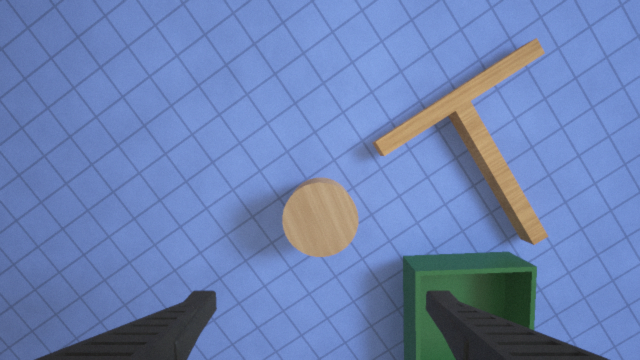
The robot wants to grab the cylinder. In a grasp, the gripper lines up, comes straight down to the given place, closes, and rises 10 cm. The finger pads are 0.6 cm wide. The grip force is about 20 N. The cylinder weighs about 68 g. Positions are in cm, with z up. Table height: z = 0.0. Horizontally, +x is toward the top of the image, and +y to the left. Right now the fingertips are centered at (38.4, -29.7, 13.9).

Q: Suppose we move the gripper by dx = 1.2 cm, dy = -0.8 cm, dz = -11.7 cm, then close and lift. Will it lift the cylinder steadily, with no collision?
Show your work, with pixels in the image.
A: Open fingertips: (281, 207) and (379, 207)
Their height above the table: 2.2 cm
Way in: clear.
The fingers overlap it by 2.1 cm from their tips.
Width at the pads: 5.7 cm
Once gripped, the pads press on it about 5° from head-on.
Weight: about 68 g
Center of mass: (320, 213), 0.6 cm horizontally from the middle of where it's gripped
The pads can hold that.
Answer: Yes.

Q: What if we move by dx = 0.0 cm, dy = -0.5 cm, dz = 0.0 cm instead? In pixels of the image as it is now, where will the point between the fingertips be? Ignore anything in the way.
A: (333, 300)

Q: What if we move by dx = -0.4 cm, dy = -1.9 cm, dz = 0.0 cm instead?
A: (368, 310)

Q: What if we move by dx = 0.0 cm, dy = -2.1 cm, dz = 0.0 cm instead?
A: (373, 300)

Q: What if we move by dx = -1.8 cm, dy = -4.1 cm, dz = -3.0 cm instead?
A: (400, 300)

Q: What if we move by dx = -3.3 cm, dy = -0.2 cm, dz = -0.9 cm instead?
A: (324, 359)

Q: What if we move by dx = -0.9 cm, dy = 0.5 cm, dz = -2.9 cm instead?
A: (311, 285)

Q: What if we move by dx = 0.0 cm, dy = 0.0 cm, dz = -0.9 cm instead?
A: (321, 288)

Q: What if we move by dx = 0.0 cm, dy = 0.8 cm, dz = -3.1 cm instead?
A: (305, 266)
